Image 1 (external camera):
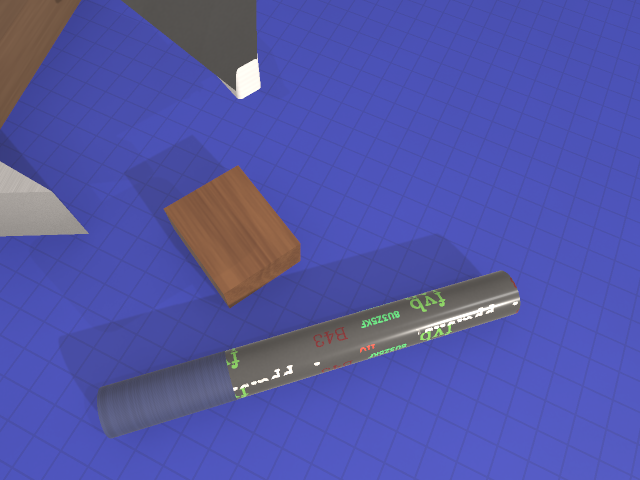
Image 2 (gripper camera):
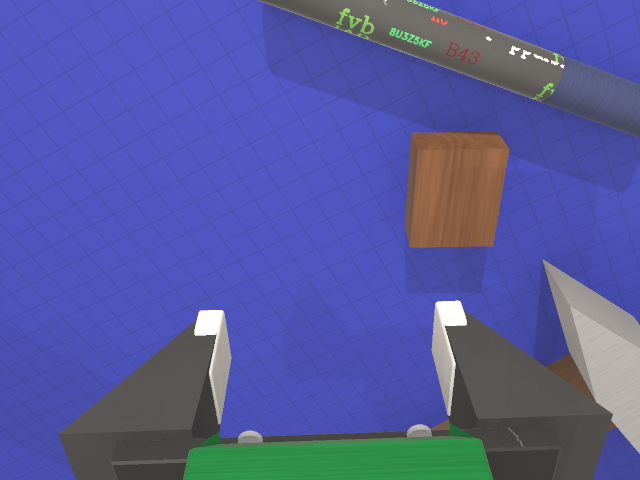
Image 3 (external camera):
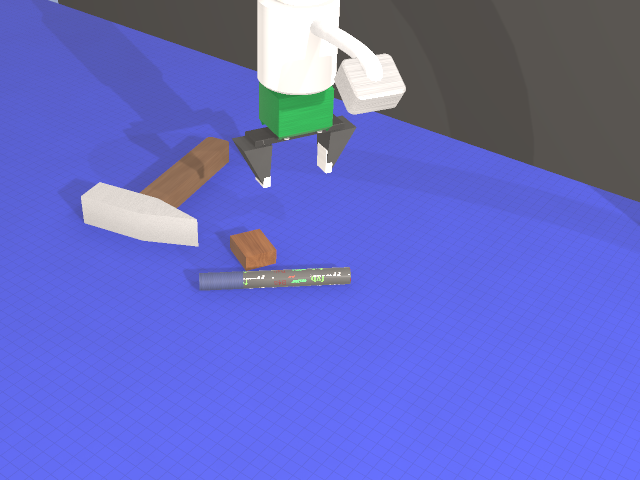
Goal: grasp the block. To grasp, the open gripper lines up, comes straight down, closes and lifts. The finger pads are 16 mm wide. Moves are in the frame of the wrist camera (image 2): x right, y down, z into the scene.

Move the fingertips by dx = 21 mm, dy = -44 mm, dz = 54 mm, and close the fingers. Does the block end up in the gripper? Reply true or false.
false

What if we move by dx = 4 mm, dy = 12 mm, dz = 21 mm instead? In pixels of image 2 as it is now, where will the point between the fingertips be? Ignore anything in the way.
(342, 357)

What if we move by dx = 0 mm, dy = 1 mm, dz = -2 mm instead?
(330, 334)

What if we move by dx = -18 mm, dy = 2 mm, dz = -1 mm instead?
(268, 336)

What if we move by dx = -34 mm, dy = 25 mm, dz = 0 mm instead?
(214, 416)
